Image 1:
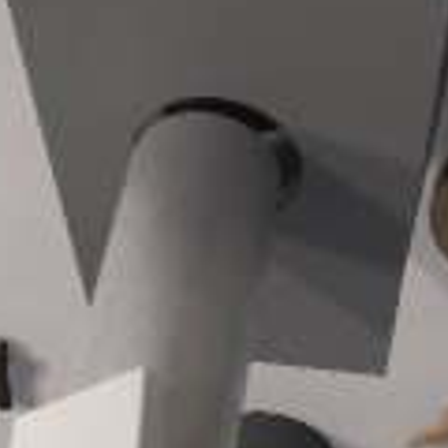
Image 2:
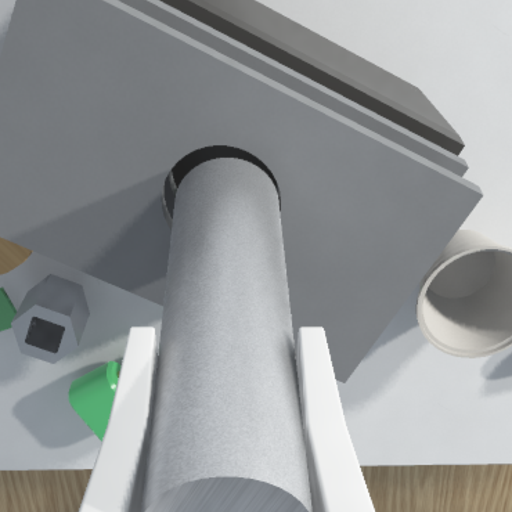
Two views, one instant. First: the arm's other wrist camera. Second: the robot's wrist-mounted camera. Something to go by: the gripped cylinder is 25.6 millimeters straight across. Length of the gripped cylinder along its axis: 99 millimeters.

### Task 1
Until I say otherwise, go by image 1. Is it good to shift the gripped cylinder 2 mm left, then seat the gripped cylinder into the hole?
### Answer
Not yet. That move goes the wrong way. Swing the gripped cylinder's back end 5° away from the camera, pivoting on its tip. Move the gripped cylinder 2 mm right. Then push it straight in.
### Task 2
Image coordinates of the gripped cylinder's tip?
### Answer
[205, 174]
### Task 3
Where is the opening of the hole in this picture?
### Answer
[216, 165]
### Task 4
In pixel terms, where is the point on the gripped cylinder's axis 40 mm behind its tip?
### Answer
[165, 356]
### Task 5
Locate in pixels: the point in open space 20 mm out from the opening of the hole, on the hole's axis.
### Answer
[195, 254]
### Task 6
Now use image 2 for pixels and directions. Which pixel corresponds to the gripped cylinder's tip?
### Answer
[226, 206]
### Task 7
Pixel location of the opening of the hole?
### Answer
[221, 203]
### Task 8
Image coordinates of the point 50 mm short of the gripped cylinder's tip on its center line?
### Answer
[226, 330]
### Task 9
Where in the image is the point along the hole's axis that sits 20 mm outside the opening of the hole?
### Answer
[216, 240]
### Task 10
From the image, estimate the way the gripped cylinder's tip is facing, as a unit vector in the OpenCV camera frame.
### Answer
[0.00, -0.65, 0.76]
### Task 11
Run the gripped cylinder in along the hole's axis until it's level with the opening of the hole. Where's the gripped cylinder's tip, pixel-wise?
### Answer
[227, 200]
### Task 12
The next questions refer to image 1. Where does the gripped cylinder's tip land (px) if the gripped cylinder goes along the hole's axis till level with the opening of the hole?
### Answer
[208, 160]
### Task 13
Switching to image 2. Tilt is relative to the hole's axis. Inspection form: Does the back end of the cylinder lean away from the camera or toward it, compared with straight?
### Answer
The back end leans 3° away from the camera.
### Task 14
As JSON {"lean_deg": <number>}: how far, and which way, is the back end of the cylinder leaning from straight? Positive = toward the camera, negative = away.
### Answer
{"lean_deg": -3}
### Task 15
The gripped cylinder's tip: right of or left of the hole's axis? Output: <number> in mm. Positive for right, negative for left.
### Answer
1
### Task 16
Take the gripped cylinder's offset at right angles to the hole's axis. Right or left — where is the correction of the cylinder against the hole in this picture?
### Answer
Left
